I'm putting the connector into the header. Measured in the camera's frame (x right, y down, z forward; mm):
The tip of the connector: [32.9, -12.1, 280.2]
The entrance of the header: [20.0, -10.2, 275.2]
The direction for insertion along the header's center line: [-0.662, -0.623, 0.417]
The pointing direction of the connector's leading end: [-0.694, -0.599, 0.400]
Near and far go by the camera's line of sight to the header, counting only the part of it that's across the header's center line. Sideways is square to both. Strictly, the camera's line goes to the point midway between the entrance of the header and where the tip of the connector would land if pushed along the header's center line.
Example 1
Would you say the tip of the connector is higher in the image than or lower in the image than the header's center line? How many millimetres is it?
Higher, 9.4 mm
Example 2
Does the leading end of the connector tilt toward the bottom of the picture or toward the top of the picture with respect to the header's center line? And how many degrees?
Down, 2°
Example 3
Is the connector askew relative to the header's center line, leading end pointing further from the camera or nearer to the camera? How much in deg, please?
Nearer, 1°
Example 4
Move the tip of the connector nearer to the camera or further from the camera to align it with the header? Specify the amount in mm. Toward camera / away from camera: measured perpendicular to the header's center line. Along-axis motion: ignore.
Nearer, 8.9 mm
